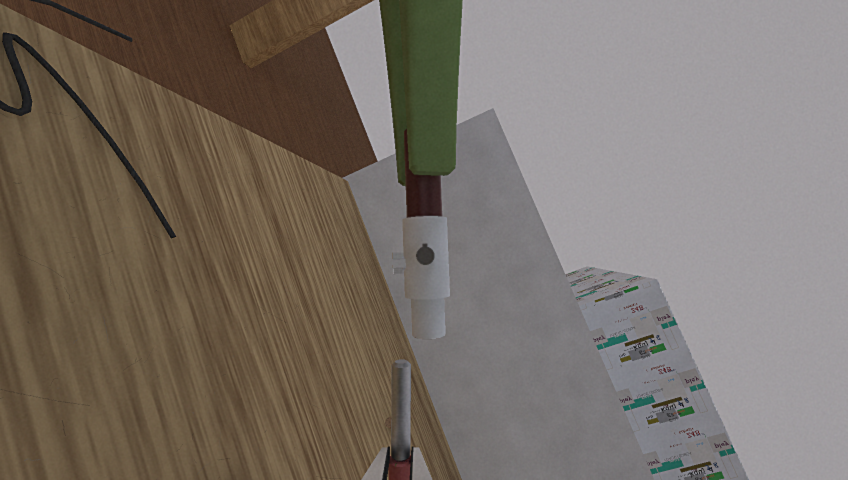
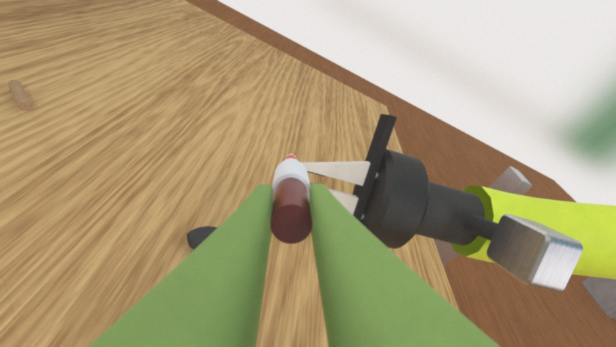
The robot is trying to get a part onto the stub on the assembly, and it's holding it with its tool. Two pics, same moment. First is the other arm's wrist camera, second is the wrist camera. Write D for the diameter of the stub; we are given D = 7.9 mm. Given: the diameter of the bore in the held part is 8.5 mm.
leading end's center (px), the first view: x=428, y=334
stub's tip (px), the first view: x=401, y=361
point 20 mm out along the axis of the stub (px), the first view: x=401, y=312
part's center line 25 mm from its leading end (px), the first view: x=426, y=274
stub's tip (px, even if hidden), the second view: x=286, y=182
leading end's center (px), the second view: x=291, y=169
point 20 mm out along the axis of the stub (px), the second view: x=285, y=190
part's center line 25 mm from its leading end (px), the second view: x=291, y=179
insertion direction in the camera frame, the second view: [-0.02, -0.19, 0.98]
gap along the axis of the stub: 11 mm
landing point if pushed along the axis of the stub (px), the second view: x=291, y=166
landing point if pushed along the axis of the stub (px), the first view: x=428, y=361
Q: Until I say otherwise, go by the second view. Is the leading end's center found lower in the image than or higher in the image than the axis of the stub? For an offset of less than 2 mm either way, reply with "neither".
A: higher
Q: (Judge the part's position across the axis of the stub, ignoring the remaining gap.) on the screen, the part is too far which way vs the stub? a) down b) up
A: b
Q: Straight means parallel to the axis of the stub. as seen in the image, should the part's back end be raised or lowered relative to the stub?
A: it should be raised.
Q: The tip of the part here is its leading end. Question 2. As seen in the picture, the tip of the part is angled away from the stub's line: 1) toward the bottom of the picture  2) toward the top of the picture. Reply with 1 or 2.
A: 2
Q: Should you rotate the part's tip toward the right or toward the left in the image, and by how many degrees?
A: Toward the right, 2°
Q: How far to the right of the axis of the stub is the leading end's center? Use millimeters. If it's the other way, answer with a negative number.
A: 3
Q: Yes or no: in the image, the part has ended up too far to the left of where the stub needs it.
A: No
